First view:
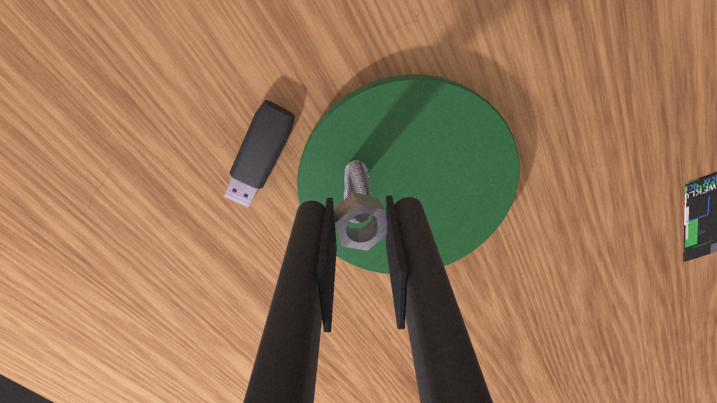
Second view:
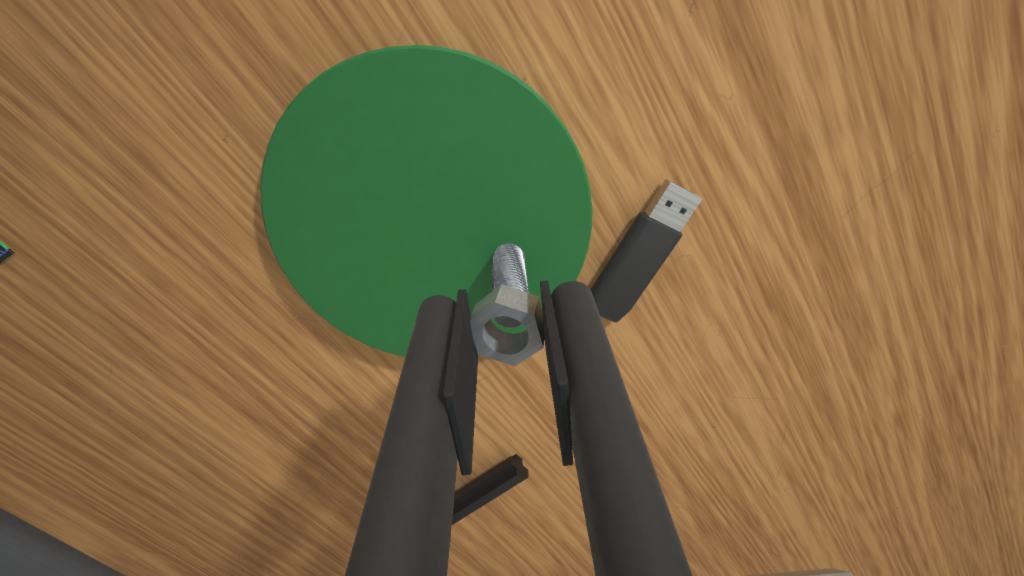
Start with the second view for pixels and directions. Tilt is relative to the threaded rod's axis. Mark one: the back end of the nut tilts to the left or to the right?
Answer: left

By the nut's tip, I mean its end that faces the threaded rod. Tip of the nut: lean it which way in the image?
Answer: Left

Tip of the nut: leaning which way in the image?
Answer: Right
